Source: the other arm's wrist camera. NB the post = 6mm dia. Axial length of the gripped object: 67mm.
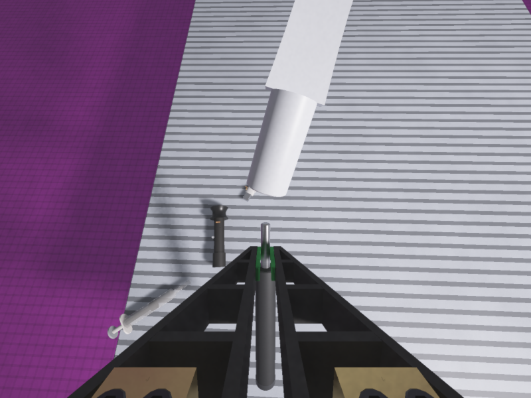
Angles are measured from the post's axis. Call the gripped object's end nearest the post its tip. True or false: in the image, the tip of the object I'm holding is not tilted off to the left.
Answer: False
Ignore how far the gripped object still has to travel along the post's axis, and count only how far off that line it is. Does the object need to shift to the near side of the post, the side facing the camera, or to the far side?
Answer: far
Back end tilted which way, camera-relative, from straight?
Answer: Toward the camera.
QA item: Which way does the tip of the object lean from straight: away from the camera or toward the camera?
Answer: The tip leans 11° away from the camera.
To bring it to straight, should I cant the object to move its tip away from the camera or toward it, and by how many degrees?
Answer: Tip toward the camera, 11°
